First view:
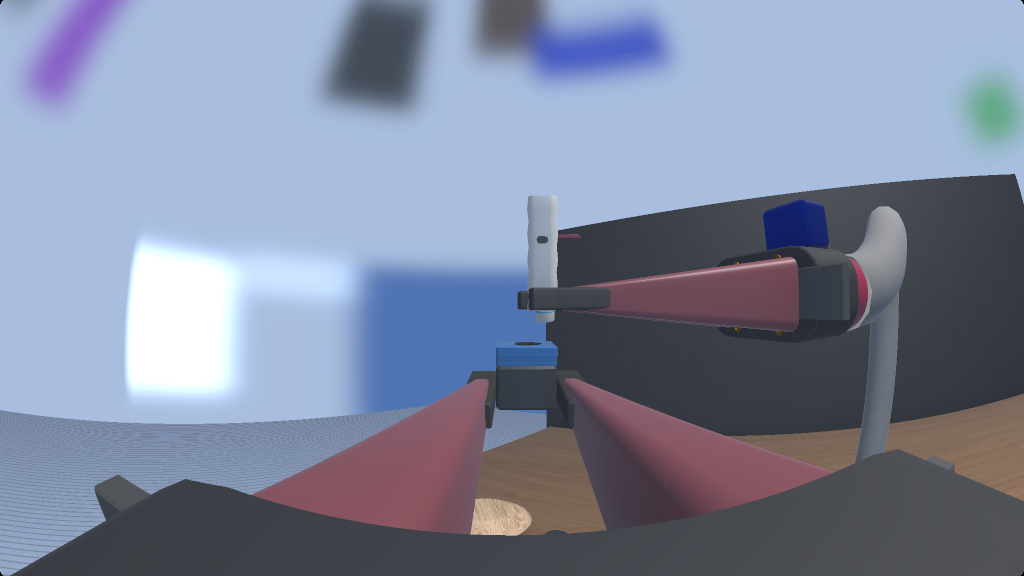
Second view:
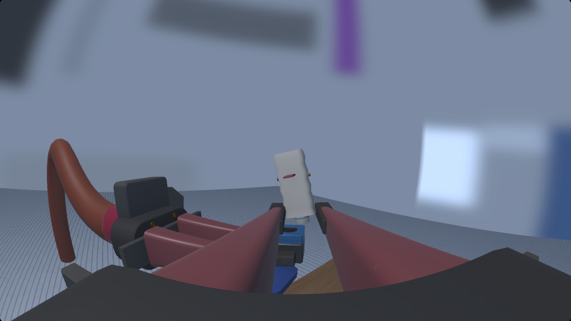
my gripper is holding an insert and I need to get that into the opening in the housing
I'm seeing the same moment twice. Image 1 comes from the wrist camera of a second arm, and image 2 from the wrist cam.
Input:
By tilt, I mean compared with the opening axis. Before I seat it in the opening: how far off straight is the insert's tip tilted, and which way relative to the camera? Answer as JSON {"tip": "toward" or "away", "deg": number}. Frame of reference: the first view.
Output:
{"tip": "away", "deg": 12}
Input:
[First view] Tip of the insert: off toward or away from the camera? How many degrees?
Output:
Away, 12°
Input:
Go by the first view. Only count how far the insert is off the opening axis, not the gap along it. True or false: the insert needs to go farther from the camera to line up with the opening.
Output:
False
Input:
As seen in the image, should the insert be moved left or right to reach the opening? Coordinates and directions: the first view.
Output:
Left
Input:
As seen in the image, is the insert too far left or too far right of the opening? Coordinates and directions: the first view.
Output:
Too far right
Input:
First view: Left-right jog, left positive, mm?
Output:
6.8 mm
